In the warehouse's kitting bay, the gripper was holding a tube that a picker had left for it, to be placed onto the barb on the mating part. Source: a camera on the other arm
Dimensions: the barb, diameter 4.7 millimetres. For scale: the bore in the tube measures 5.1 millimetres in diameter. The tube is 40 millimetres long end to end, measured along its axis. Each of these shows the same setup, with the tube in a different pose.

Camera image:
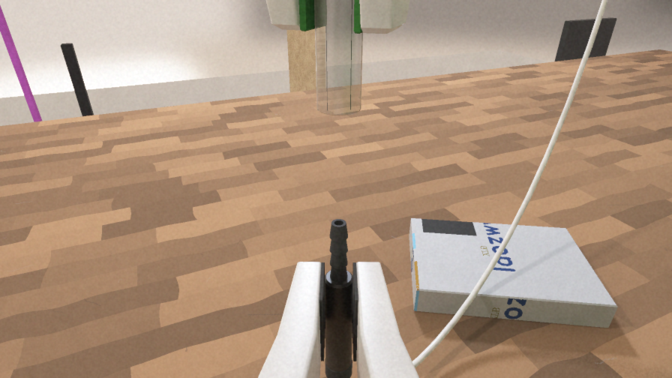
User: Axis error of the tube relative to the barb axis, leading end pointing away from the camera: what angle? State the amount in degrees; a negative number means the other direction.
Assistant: 0
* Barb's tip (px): [338, 222]
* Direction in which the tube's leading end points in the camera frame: [0.00, 0.89, 0.46]

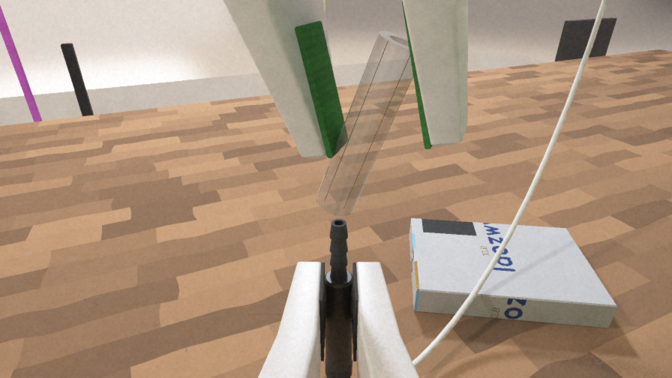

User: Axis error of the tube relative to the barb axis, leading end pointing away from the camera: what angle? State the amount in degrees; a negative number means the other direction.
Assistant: 7
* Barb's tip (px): [338, 222]
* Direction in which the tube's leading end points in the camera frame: [-0.32, 0.79, 0.53]

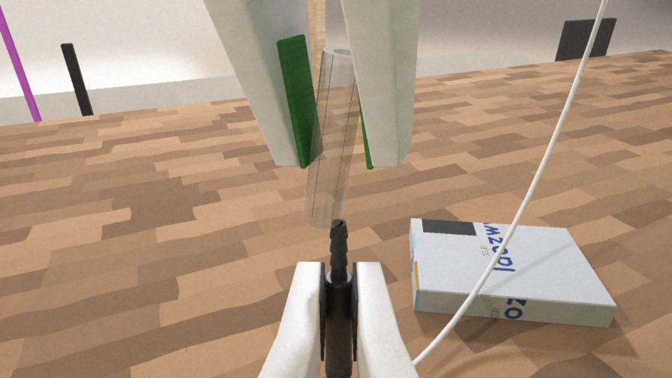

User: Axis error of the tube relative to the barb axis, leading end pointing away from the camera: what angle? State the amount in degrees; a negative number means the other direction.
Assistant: 3
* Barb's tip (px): [338, 222]
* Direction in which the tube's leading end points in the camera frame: [-0.14, 0.86, 0.50]

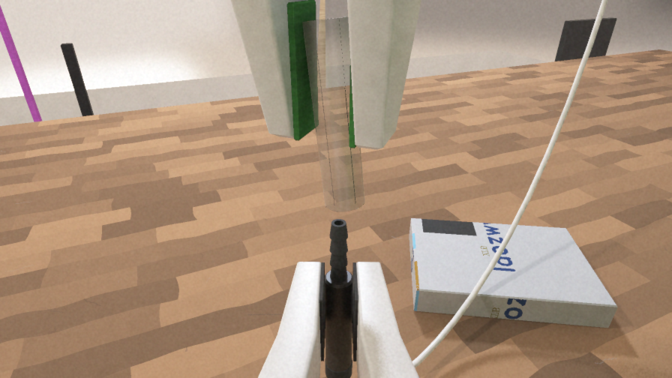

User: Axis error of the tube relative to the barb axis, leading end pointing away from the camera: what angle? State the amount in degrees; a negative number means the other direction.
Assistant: -4
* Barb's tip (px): [338, 222]
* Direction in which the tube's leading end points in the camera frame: [0.10, 0.91, 0.39]

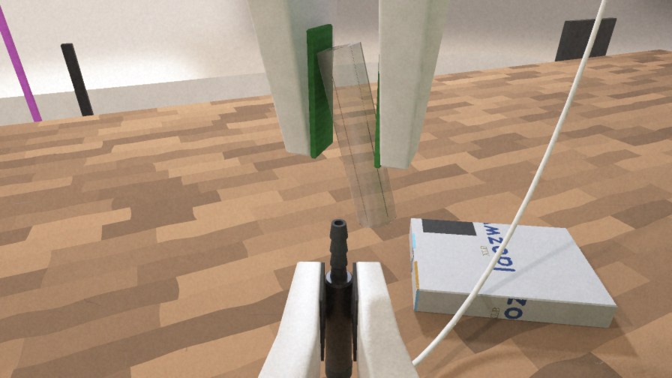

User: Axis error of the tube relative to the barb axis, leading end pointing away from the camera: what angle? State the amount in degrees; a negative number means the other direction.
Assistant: -4
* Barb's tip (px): [338, 222]
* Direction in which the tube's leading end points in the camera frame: [0.24, 0.90, 0.38]

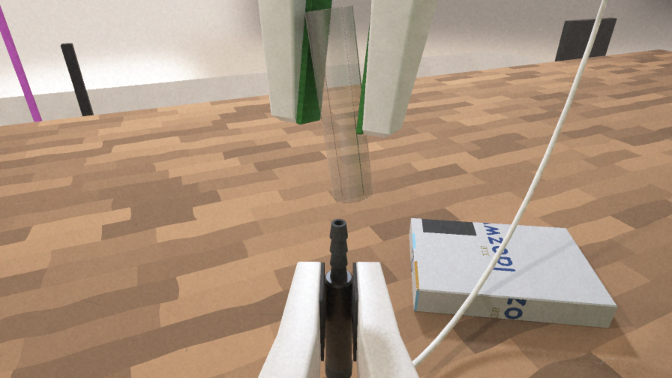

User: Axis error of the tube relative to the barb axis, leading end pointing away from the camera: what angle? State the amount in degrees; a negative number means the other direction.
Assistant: -2
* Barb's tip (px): [338, 222]
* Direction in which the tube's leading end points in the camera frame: [0.13, 0.90, 0.42]
